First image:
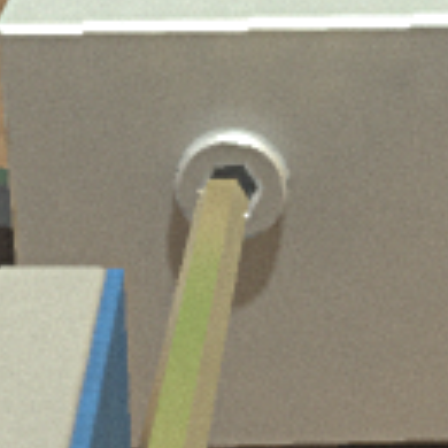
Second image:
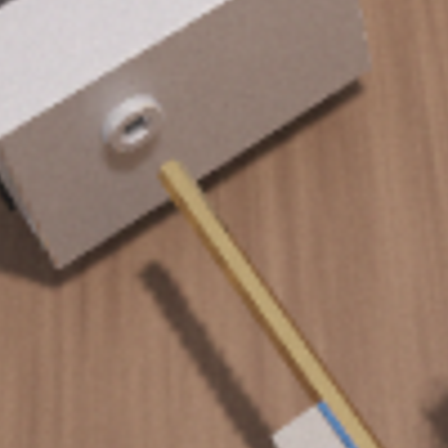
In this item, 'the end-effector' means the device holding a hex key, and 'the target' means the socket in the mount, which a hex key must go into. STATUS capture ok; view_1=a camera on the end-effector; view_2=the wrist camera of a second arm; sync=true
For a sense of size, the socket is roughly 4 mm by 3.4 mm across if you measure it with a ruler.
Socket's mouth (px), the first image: (231, 189)
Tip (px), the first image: (223, 199)
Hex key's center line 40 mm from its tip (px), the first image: (178, 417)
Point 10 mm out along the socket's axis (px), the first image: (224, 236)
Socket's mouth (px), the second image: (136, 129)
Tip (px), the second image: (168, 168)
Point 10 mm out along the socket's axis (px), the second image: (173, 181)
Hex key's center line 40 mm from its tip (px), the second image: (332, 403)
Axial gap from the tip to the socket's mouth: 9.6 mm
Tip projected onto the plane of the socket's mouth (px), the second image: (132, 118)
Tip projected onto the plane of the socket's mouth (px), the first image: (229, 156)
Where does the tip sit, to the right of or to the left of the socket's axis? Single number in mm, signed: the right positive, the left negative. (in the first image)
-0.4
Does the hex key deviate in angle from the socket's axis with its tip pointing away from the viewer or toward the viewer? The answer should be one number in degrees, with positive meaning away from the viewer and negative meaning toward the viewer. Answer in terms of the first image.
2
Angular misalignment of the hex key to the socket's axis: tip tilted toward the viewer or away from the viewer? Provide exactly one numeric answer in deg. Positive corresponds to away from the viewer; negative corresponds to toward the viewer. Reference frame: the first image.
2
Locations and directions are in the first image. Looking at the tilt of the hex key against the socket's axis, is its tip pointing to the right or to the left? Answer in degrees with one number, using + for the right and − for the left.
1
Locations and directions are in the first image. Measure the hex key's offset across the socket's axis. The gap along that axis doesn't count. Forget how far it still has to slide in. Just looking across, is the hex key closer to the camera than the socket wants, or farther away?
closer
